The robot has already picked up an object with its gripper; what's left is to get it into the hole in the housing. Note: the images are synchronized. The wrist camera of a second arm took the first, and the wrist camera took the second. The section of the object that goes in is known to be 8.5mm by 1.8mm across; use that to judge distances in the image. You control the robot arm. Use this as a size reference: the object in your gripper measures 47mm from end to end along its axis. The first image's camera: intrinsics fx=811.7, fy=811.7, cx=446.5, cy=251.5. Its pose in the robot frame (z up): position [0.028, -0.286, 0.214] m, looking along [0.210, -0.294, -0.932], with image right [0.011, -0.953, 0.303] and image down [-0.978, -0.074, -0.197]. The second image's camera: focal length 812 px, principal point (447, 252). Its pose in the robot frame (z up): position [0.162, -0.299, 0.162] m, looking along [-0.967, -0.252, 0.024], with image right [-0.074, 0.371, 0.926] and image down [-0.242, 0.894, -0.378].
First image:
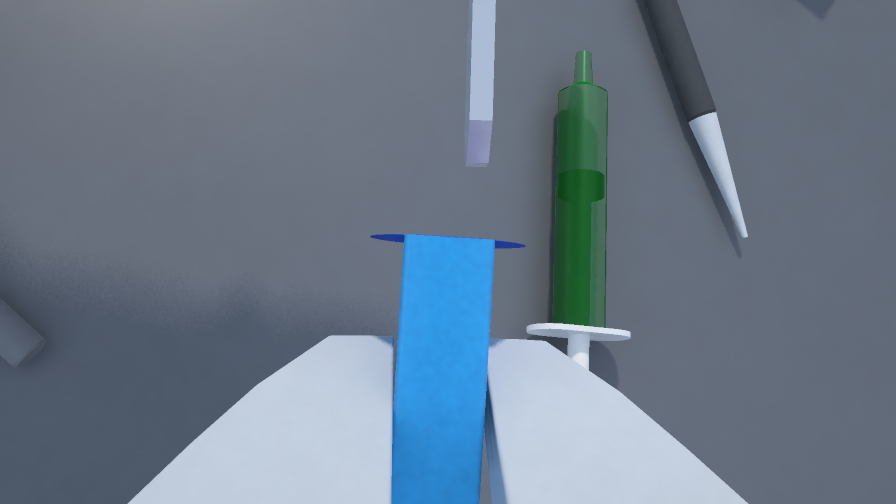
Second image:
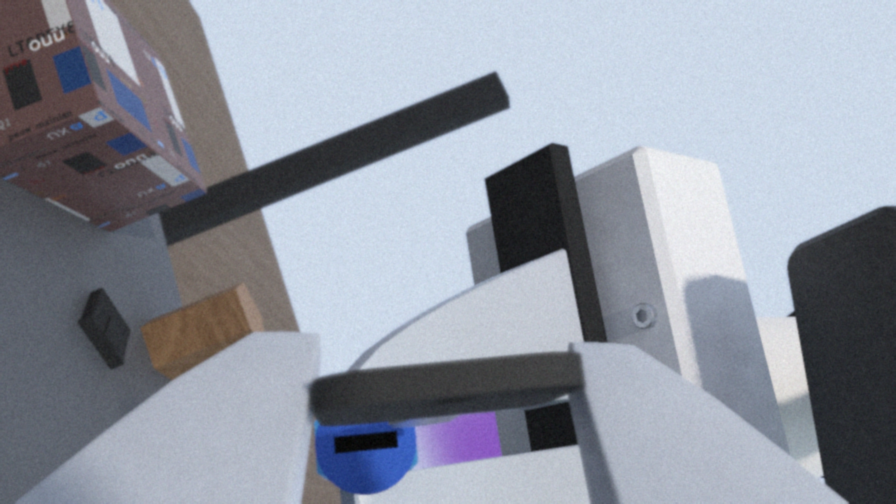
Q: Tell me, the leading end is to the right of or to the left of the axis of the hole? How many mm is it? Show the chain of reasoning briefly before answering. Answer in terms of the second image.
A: Leading end at (415, 419), hole at (366, 442)
Gap along the axis ≈ 6.3 mm
Pushed straight in, it lands at (413, 424)
Its miss has a component of 47.3 px to the right
Scale that way ≈ 6.98 px/mm
Offset = 47.3 / 6.98 = 6.8 mm
So: 6.8 mm right

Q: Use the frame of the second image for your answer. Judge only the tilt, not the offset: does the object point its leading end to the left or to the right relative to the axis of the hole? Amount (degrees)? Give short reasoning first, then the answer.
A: Leading end at (415, 419)
30 mm back along its center line: (437, 398)
If it were straight, that would be at (430, 388)
The difference has a component of 7.3 px to the right
At about 9.81 px/mm, that's 7.3 / 9.81 = 0.7 mm
Its rear end leans asin(0.7 / 30) = 1° that way, so its leading end points to the left
So: 1 degree left

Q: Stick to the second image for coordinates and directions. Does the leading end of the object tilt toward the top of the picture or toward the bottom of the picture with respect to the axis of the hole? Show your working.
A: Leading end at (415, 419)
30 mm back along its center line: (437, 398)
If it were straight, that would be at (430, 388)
The difference has a component of 9.6 px toward the bottom of the picture
At about 9.88 px/mm, that's 9.6 / 9.88 = 1.0 mm
Its rear end leans asin(1.0 / 30) = 2° that way, so its leading end points toward the top of the picture
So: Up

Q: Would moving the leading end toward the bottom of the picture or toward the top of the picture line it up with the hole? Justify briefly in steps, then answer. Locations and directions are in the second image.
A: Leading end at (415, 419), hole at (366, 442)
Gap along the axis ≈ 6.3 mm
Pushed straight in, it lands at (413, 424)
Its miss has a component of 18.3 px toward the top of the picture
Scale that way ≈ 7.11 px/mm
Offset = 18.3 / 7.11 = 2.6 mm
So: Down

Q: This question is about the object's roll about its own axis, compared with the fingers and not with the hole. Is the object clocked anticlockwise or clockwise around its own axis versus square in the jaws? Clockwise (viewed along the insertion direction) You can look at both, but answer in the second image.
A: Anticlockwise
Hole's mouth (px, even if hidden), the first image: (447, 241)
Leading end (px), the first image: (476, 164)
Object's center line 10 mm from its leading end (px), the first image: (479, 47)
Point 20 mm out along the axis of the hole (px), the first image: (461, 30)
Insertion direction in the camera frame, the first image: [-0.06, 1.00, -0.05]
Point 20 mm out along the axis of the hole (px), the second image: (364, 428)
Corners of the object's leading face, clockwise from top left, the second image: (406, 413), (424, 411), (425, 425), (407, 427)
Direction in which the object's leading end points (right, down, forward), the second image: [-0.11, 0.27, 0.96]
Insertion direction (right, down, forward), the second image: [-0.08, 0.30, 0.95]
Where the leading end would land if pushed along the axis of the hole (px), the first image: (471, 238)
